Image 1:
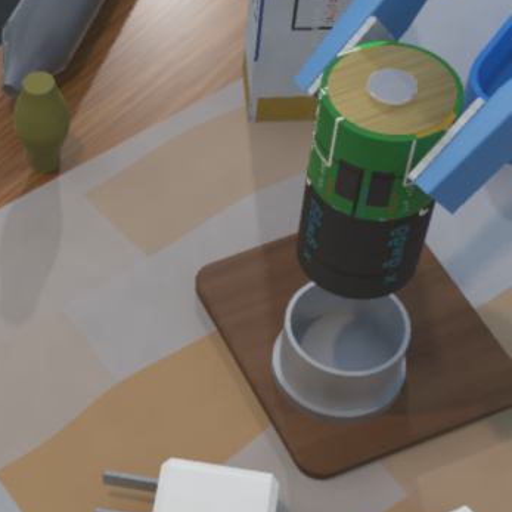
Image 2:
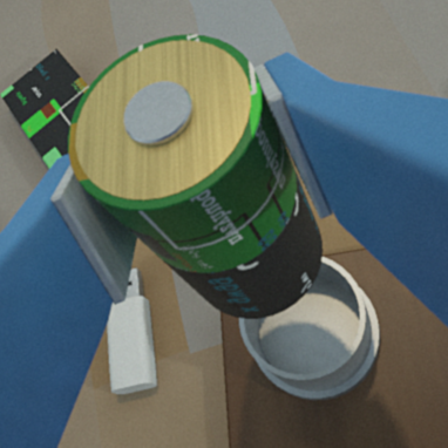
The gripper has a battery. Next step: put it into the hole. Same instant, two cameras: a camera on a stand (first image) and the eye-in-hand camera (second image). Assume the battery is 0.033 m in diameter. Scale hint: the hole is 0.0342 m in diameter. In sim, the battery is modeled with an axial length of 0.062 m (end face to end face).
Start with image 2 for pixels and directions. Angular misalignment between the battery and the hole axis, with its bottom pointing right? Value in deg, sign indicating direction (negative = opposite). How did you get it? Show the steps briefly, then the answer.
Bottom at (254, 251)
50 mm back along its center line: (183, 149)
If it were straight, that would be at (180, 150)
The difference has a component of 2.9 px right
At about 5.49 px/mm, that's 2.9 / 5.49 = 0.5 mm
Its top leans asin(0.5 / 50) = 1° that way, so its bottom points left
Final answer: -1

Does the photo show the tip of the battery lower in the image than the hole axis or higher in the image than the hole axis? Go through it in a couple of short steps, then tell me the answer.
Bottom at (254, 251), hole at (299, 313)
Gap along the axis ≈ 40.4 mm
Pushed straight in, it lands at (289, 299)
Its miss has a component of 15.3 px up in the image
Scale that way ≈ 3.34 px/mm
Offset = 15.3 / 3.34 = 4.6 mm
Final answer: Higher

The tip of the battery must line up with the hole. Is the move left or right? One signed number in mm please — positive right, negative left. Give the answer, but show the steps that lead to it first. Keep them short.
Bottom at (254, 251), hole at (299, 313)
Gap along the axis ≈ 40.4 mm
Pushed straight in, it lands at (289, 299)
Its miss has a component of 9.5 px left
Scale that way ≈ 3.36 px/mm
Offset = 9.5 / 3.36 = 2.8 mm
Final answer: 2.8

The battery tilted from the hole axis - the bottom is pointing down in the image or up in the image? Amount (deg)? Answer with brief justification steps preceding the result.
Bottom at (254, 251)
50 mm back along its center line: (183, 149)
If it were straight, that would be at (180, 150)
The difference has a component of 0.7 px up in the image
At about 4.92 px/mm, that's 0.7 / 4.92 = 0.1 mm
Its top leans asin(0.1 / 50) = 0° that way
Final answer: 0 degrees
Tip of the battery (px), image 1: (356, 252)
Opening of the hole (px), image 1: (347, 324)
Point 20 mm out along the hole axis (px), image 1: (356, 284)
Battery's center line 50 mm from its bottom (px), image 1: (384, 122)
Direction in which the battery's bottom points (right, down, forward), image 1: [0.07, 0.57, 0.82]
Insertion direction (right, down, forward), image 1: [0.07, 0.57, 0.82]
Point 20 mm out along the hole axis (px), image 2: (285, 293)
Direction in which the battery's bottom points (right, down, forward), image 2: [0.33, 0.47, 0.82]
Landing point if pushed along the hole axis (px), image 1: (337, 335)

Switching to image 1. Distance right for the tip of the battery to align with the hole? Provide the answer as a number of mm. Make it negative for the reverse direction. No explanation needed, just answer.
2.0

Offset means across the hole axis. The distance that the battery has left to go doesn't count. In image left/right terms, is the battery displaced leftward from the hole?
Yes
